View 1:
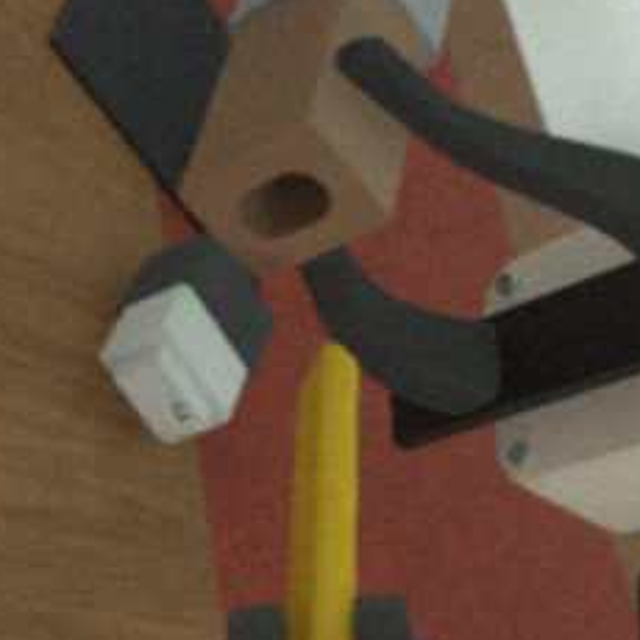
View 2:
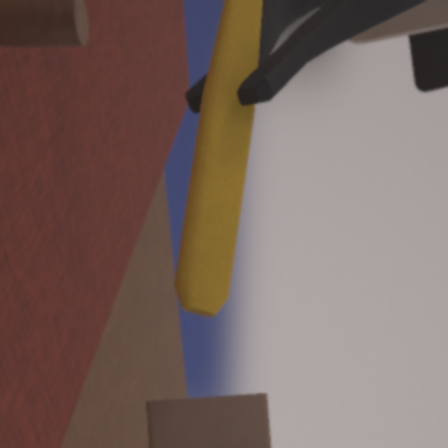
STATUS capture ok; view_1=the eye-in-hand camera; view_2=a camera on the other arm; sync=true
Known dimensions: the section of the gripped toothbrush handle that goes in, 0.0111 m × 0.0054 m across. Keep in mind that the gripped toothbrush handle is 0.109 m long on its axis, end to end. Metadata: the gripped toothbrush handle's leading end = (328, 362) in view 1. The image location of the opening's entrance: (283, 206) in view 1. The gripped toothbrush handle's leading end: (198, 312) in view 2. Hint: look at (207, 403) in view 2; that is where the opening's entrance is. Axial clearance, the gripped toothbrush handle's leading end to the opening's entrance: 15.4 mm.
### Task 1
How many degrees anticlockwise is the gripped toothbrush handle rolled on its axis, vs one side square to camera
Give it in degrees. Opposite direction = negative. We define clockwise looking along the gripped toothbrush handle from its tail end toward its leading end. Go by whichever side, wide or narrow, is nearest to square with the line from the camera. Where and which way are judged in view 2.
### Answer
25
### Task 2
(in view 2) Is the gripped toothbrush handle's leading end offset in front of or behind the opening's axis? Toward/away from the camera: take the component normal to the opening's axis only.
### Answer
in front
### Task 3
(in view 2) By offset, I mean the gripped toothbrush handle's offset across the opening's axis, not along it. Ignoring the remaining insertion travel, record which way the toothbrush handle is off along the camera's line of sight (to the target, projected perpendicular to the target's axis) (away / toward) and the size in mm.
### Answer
Toward, 15.0 mm
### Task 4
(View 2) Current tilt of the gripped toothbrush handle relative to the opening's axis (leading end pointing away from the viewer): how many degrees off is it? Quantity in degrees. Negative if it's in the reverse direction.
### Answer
-1
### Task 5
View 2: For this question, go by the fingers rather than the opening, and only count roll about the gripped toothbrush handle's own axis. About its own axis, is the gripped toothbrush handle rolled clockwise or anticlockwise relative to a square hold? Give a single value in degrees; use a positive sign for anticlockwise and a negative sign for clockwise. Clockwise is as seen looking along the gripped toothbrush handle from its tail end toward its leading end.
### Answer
-27
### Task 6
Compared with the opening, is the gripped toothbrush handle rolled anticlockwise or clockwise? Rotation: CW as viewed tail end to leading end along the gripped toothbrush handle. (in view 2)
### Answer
anticlockwise
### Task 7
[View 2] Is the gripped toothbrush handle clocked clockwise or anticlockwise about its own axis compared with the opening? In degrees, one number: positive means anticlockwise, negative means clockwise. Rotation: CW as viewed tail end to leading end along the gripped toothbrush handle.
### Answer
28
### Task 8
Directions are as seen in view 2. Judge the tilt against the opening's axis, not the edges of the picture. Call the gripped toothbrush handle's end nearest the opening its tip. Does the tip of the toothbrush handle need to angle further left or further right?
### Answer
Further right
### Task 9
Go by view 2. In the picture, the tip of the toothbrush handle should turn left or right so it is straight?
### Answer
right
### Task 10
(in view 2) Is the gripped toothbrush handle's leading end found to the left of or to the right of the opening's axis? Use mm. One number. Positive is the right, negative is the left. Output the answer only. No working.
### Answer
-0.5
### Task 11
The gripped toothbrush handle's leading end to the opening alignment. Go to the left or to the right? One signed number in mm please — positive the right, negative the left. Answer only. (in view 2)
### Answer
0.5
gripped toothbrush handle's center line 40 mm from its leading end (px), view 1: (320, 592)
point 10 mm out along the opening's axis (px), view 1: (268, 258)
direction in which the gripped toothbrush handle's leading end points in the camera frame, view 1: [0.01, -0.75, 0.66]
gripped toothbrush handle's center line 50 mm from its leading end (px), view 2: (234, 65)
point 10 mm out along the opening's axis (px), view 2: (203, 355)
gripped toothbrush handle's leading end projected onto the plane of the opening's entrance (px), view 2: (204, 392)
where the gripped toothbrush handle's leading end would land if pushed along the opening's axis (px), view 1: (347, 281)
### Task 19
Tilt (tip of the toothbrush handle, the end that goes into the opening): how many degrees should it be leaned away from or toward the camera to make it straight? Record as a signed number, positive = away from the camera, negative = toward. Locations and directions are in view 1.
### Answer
-10°
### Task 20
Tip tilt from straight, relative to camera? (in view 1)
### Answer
10° away from the camera.
